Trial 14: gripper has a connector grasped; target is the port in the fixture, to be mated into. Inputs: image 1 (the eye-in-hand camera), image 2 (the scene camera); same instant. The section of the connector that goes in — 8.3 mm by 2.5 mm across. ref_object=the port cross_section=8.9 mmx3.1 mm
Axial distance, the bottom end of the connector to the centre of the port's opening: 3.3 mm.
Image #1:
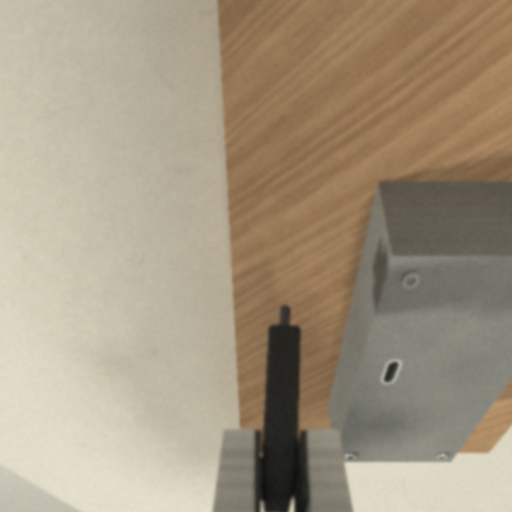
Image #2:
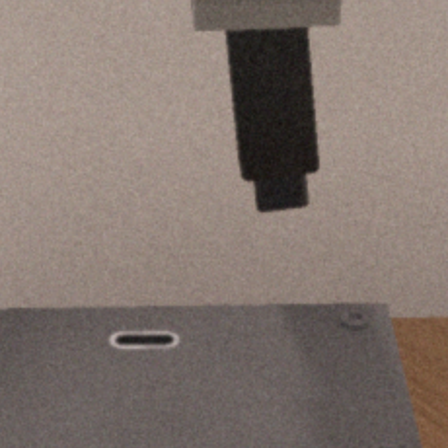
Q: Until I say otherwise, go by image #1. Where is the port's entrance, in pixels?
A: [391, 372]

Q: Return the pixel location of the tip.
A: [284, 316]

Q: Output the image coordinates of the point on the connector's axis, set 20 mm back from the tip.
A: [281, 389]

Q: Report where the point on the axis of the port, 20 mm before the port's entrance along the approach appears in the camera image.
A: [400, 430]

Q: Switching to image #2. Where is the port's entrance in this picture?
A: [144, 340]

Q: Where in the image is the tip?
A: [282, 207]

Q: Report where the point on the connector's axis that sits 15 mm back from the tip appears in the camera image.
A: [274, 121]

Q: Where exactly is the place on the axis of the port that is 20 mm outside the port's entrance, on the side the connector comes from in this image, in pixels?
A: [147, 223]

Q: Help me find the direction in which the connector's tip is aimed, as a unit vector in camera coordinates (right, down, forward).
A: [0.15, 0.83, 0.53]

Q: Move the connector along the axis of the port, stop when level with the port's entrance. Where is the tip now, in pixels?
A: [281, 225]

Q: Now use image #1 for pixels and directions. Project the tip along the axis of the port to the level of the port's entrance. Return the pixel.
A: [284, 306]

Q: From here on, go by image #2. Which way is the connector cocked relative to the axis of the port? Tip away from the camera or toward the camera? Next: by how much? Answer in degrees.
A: 2° toward

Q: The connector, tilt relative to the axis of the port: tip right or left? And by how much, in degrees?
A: 8° right

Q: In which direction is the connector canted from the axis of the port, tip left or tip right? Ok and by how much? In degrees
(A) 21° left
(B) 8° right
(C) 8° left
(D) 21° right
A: B

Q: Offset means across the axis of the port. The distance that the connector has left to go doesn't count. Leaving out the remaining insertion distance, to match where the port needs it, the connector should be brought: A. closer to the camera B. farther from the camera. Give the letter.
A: A

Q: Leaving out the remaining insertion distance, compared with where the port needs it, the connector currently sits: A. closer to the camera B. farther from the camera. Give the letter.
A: B

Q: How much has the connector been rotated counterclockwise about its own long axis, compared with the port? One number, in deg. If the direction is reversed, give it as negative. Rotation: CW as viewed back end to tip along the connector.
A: 0

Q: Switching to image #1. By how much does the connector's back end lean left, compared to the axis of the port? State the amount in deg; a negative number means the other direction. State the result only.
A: 5

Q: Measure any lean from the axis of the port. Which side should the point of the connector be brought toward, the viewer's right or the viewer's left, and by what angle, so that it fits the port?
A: The viewer's left, 5°
